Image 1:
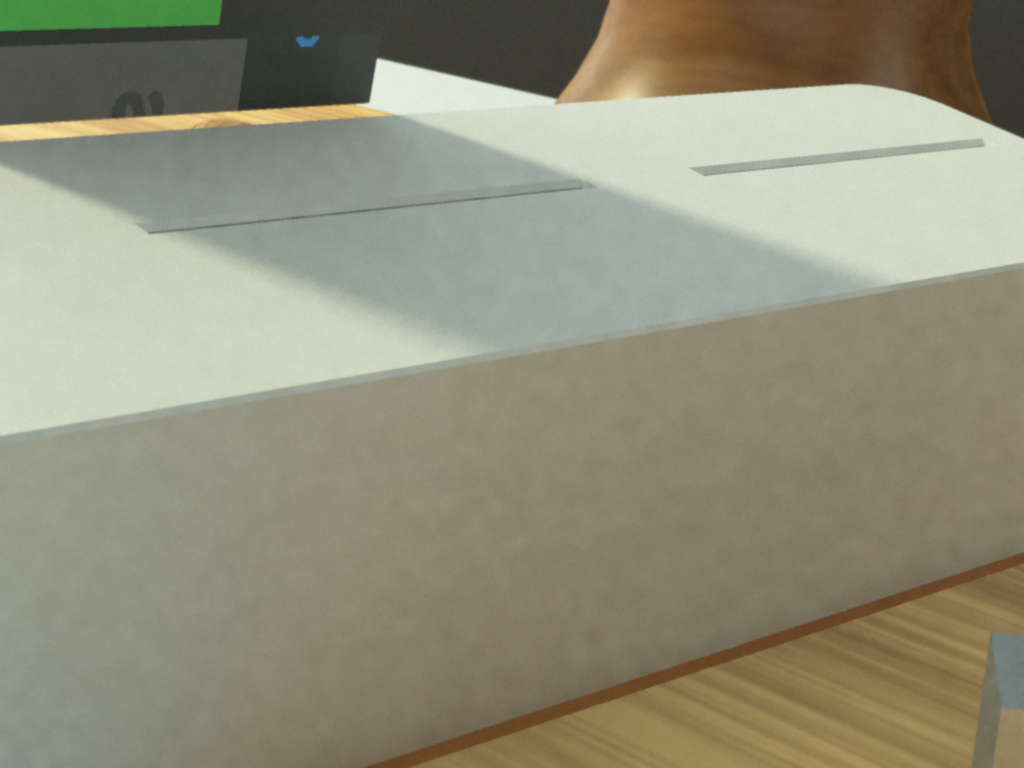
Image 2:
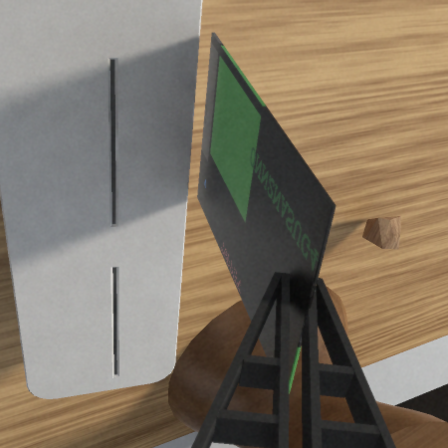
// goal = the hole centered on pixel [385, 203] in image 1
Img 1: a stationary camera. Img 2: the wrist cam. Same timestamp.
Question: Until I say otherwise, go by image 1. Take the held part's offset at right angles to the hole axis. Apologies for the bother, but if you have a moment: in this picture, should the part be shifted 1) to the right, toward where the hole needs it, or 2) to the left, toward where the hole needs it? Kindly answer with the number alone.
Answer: 1
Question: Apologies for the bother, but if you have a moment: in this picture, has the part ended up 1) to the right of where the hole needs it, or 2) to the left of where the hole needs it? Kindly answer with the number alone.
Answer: 2
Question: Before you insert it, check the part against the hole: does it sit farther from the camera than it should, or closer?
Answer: Farther
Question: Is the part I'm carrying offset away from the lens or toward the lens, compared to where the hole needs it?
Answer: It's offset away from the lens.
